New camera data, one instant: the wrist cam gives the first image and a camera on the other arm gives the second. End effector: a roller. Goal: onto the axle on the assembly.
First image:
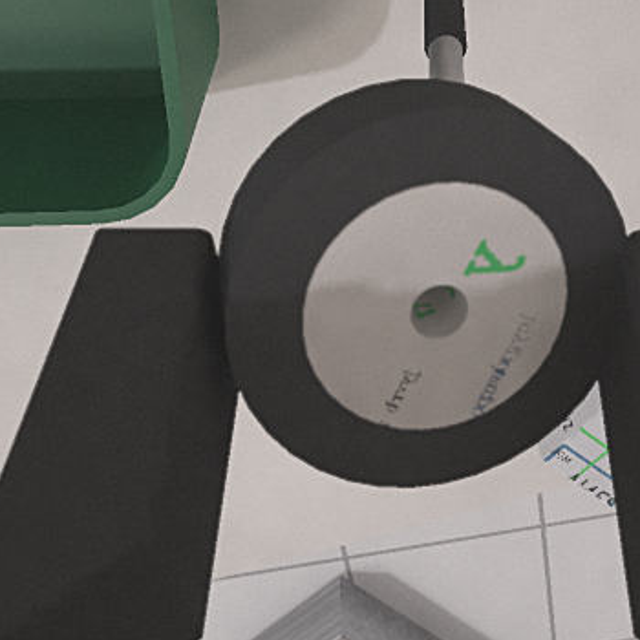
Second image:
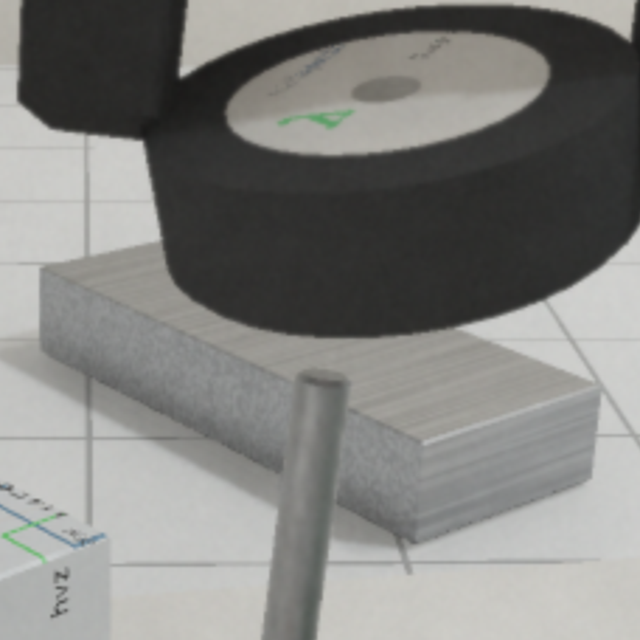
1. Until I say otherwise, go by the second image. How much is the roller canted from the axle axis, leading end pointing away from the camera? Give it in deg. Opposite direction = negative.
+16
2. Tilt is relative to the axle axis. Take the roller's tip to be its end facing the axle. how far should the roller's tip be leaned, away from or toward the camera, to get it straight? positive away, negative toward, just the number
-16°
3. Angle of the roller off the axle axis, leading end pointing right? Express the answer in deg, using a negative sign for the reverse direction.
+14
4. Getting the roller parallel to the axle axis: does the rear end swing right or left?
right
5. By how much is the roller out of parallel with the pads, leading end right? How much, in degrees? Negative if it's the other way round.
+15
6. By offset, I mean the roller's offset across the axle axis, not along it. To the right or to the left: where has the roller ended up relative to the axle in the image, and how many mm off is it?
To the right, 4 mm
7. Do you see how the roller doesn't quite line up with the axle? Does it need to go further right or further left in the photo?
It needs to go further left.
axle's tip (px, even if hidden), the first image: [451, 189]
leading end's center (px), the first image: [408, 260]
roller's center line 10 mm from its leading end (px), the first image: [436, 306]
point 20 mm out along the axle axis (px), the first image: [456, 319]
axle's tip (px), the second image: [324, 374]
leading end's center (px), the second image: [402, 229]
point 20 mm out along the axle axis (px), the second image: [359, 112]
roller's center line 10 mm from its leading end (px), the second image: [387, 104]
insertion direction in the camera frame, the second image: [-0.11, 0.95, 0.29]
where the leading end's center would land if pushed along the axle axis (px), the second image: [380, 381]
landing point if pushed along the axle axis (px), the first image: [409, 189]
